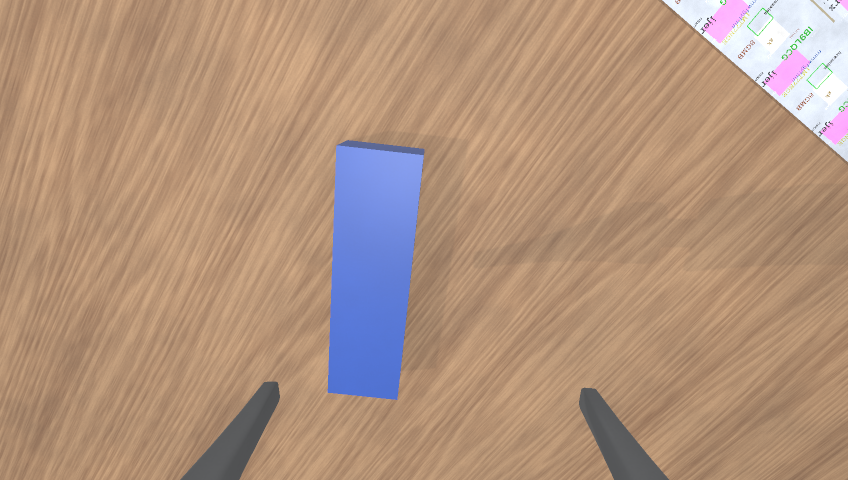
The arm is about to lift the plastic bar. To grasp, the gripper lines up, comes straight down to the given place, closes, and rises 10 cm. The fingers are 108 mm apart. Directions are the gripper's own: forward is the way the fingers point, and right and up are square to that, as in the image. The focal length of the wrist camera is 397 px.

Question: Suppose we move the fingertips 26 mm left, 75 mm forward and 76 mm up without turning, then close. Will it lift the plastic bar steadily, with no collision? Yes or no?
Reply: Yes
